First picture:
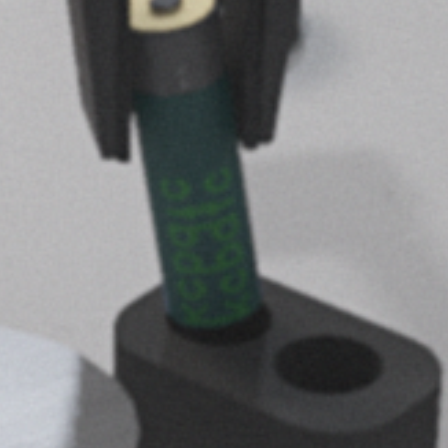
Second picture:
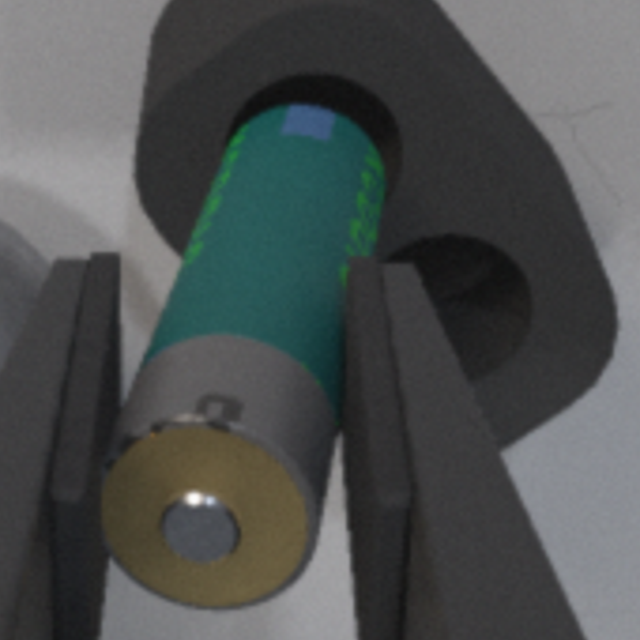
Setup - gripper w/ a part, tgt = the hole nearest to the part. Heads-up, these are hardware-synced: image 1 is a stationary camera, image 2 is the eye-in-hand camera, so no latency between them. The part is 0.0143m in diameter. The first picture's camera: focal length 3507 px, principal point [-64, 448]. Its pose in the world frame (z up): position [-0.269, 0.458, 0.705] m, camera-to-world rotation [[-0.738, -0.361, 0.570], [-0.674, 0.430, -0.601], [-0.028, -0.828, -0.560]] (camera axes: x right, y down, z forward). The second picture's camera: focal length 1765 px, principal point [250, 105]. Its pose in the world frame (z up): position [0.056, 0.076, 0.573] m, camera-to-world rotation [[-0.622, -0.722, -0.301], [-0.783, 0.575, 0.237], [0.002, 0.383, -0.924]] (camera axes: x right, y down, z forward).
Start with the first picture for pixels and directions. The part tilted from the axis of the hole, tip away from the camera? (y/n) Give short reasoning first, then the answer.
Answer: If it were straight, the part would be seen about 58° from end-on
It's seen about 57° from end-on
Its back end leans 58 - 57 = 1° towards the camera, so its tip points away from the camera
=> Yes

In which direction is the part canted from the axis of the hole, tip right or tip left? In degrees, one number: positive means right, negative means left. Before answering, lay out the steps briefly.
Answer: Tip at [214, 302]
30 mm back along its center line: [186, 128]
If it were straight, that would be at [217, 123]
The difference has a component of 31.6 px left
At about 7.08 px/mm, that's 31.6 / 7.08 = 4.5 mm
Its back end leans asin(4.5 / 30) = 9° that way, so its tip points right
=> 9

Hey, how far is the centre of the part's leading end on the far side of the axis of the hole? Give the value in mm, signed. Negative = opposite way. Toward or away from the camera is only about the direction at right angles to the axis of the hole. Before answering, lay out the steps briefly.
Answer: The first picture: tip at [214, 302], hole at [219, 317]
The second picture: tip at [303, 179], hole at [313, 156]
Let g be the gap along the axis, d the offset away from the first picture's camera, and s the offset to the right in the first picture
s ≈ -0.8 mm
In the first picture it looks 2.2 mm out along the axis: 0.85 g + 0.53 d = 2.2
In the second picture it looks 2.0 mm out along the axis: 0.41 g - 0.86 d + 0.29 s = 2.0
Solving: g = 3.2 mm, d = -1.0 mm
=> -1.0

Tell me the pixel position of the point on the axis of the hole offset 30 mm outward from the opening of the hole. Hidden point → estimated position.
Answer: [222, 139]

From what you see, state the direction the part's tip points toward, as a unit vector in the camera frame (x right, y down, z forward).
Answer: [0.18, 0.80, 0.57]

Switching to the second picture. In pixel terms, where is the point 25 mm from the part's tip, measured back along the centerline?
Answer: [262, 320]

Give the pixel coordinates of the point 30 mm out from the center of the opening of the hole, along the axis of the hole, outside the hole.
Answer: [327, 325]

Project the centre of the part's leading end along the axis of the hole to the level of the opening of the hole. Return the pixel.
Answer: [302, 164]

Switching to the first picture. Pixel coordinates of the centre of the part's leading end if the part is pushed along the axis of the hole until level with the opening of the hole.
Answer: [214, 320]

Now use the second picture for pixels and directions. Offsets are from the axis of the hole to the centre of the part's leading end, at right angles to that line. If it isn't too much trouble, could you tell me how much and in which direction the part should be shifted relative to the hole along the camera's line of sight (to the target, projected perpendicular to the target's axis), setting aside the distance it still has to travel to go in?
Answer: 0.7 mm toward the camera

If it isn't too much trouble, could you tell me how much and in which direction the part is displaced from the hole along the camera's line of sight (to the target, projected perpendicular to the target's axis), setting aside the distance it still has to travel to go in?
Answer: 0.7 mm away from the camera
